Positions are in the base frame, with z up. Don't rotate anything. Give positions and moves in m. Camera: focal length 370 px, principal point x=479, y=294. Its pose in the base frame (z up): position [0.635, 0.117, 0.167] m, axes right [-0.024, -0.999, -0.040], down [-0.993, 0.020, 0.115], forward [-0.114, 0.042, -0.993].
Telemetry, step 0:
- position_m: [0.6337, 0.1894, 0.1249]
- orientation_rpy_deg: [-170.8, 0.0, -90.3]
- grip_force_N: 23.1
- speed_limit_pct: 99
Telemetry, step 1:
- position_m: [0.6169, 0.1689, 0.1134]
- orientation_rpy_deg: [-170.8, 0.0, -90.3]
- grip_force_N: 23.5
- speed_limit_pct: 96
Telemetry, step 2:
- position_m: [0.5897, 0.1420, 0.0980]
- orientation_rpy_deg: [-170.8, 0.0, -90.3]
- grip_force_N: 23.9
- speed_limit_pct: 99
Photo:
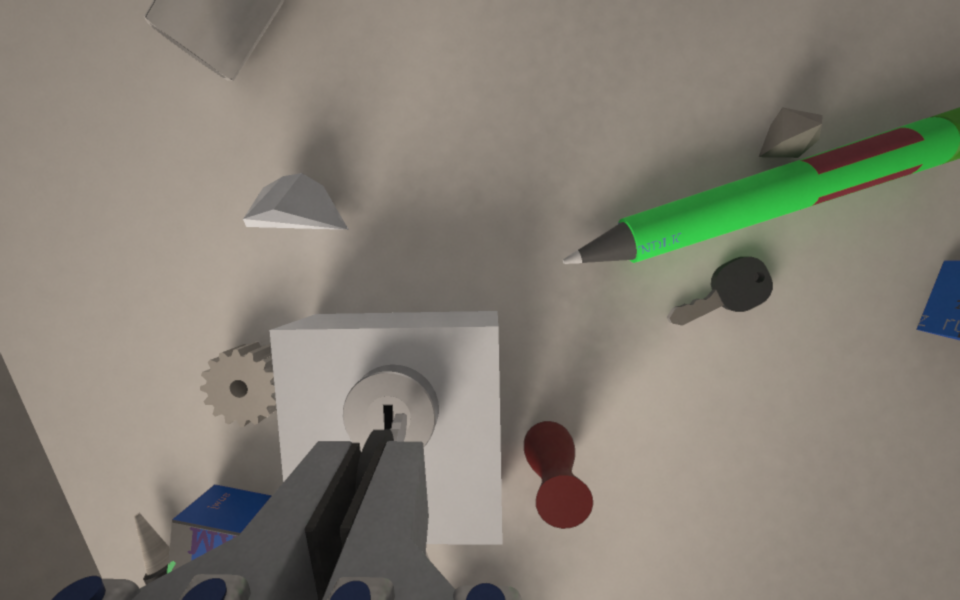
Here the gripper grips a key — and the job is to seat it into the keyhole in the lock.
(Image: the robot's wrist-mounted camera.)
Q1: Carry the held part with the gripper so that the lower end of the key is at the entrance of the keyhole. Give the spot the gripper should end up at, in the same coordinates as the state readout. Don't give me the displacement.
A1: [0.5888, 0.1471, 0.0950]

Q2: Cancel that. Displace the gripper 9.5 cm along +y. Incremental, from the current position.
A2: [0.0000, 0.0950, 0.0000]
